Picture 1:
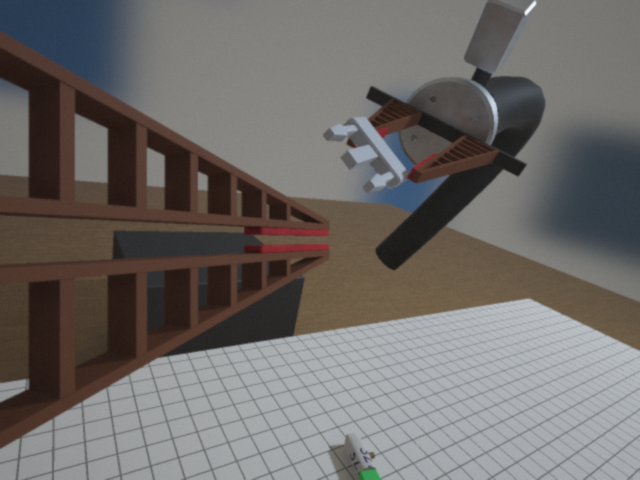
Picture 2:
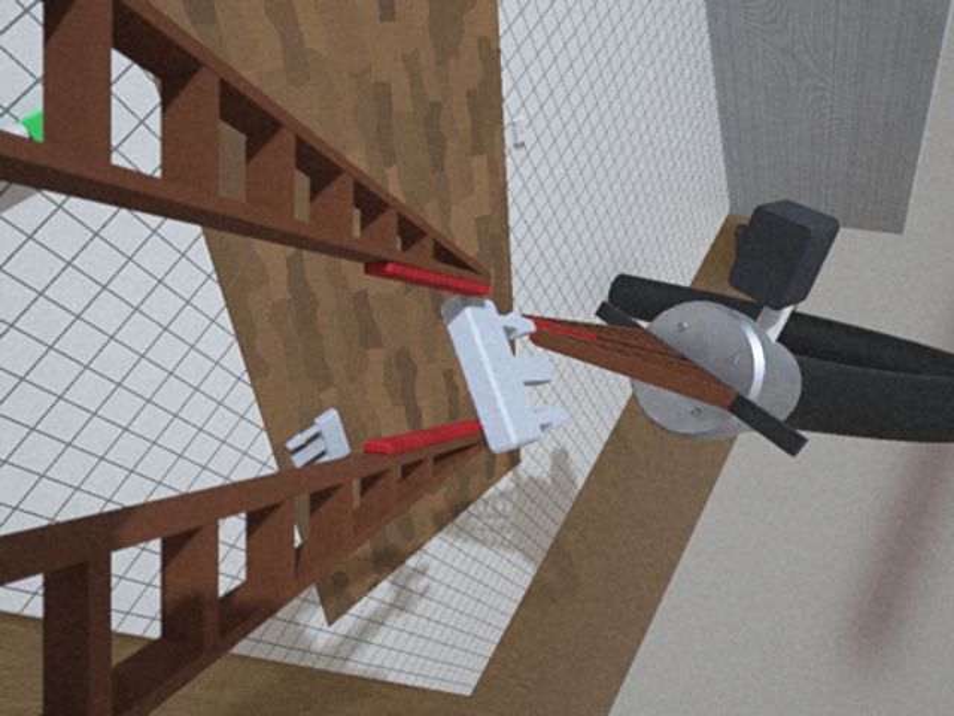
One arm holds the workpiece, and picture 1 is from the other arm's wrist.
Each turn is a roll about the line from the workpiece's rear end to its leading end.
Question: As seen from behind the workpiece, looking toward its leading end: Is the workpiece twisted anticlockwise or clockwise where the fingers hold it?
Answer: Anticlockwise

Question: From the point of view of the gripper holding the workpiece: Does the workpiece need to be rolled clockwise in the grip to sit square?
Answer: Yes

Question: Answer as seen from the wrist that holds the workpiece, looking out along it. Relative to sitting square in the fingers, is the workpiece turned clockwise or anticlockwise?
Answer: Anticlockwise

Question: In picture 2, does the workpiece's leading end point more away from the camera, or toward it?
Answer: Away

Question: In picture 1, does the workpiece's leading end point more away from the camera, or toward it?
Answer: Toward
